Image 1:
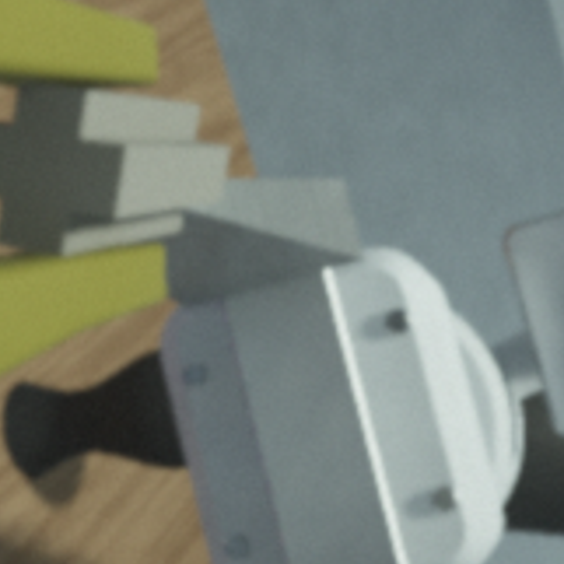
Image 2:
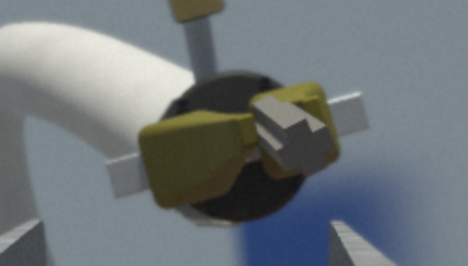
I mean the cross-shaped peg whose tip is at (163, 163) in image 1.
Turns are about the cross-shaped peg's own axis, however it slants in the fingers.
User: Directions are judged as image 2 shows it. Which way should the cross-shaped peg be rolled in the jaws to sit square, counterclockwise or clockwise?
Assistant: Clockwise
